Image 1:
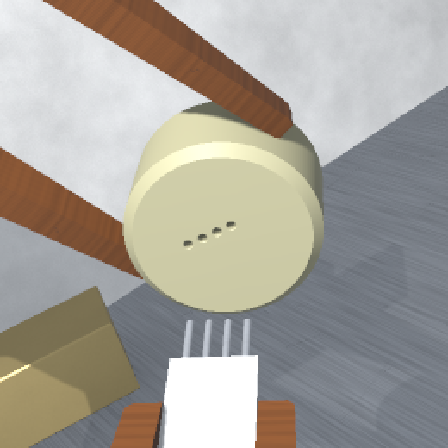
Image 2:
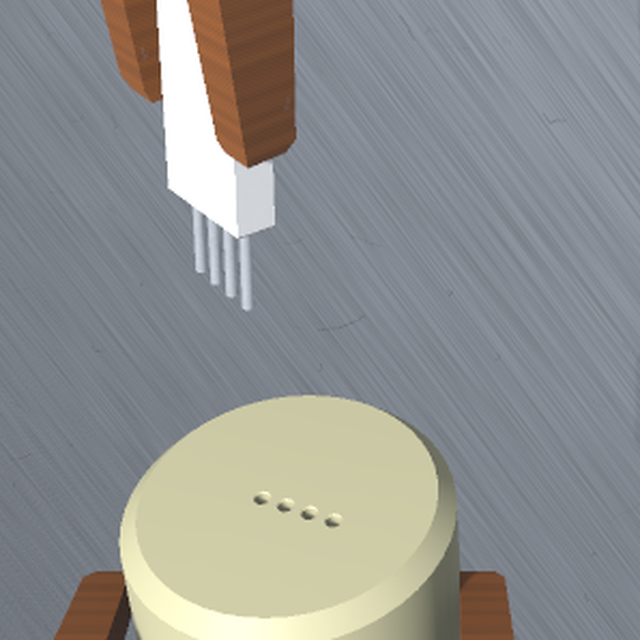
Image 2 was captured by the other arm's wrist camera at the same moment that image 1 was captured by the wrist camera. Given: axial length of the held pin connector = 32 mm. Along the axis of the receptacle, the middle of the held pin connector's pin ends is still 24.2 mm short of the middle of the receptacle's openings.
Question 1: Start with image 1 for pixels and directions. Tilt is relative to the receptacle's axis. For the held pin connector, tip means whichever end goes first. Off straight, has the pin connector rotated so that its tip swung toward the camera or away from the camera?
Toward the camera
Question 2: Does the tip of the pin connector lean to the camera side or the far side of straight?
It leans to the camera side, by 5.1°.
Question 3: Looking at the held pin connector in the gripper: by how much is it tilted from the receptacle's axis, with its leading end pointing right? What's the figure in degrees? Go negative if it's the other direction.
-1.8
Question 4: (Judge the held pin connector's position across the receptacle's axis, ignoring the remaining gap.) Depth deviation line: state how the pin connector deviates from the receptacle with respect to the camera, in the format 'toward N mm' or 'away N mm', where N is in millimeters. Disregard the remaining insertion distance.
toward 3.1 mm
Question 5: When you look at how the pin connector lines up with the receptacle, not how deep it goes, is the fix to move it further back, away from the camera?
Yes
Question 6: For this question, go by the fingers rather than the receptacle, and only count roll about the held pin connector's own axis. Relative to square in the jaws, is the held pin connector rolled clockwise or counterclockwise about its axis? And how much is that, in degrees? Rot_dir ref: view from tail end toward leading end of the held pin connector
0.1° clockwise
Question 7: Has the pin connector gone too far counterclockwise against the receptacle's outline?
No
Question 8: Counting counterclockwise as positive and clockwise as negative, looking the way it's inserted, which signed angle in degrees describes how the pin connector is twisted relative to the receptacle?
-25.8°
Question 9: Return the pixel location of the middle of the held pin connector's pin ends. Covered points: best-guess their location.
[218, 322]
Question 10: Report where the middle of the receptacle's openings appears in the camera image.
[209, 235]
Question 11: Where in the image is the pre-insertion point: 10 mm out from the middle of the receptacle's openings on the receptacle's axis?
[203, 274]
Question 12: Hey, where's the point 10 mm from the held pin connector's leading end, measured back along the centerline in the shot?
[213, 380]
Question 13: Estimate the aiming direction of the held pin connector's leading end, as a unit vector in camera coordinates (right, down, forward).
[-0.05, -0.43, 0.90]
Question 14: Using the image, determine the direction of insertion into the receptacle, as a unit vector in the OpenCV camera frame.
[-0.03, -0.34, 0.94]
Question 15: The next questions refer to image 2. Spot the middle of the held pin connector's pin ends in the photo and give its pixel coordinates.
[224, 288]
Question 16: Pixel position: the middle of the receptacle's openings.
[297, 509]
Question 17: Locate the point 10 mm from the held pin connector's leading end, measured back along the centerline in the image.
[219, 183]
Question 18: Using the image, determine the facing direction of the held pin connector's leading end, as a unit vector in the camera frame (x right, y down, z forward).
[-0.02, 0.93, 0.36]
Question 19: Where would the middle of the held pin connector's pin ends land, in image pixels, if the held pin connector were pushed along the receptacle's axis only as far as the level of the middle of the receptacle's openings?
[253, 502]
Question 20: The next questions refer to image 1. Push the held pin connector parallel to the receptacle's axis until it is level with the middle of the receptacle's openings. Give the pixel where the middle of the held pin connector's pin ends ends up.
[231, 221]
